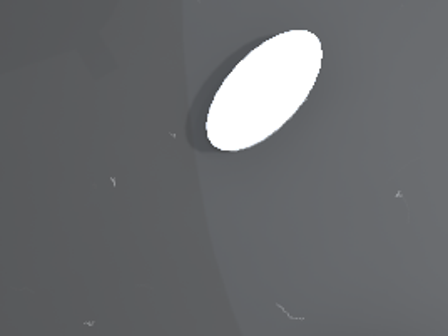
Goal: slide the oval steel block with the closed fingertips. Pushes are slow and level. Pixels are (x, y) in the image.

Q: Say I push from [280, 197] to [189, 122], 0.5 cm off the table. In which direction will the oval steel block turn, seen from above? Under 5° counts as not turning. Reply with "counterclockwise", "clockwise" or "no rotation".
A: clockwise
